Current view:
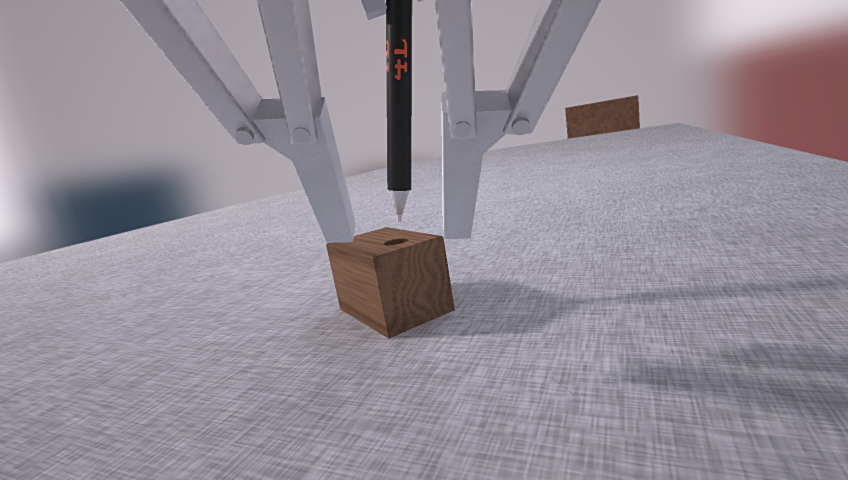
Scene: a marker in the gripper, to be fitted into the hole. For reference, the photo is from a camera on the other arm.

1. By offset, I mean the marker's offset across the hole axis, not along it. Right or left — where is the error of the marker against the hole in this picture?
Right
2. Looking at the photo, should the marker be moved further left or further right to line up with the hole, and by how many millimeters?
Further left, 3 mm
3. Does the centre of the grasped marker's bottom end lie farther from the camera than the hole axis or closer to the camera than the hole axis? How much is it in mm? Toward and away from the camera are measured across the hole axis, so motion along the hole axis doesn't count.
Hard to tell from this view: somewhere between 1 mm closer and 9 mm farther. A closer look or another angle would help.
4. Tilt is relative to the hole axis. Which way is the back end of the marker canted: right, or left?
It's canted right.
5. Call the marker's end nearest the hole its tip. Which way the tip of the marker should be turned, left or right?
It should be turned to the right.
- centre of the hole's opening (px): [396, 241]
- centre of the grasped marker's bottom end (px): [399, 222]
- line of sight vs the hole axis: 77.7°
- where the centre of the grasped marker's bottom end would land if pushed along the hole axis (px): [402, 239]
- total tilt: 9.9°
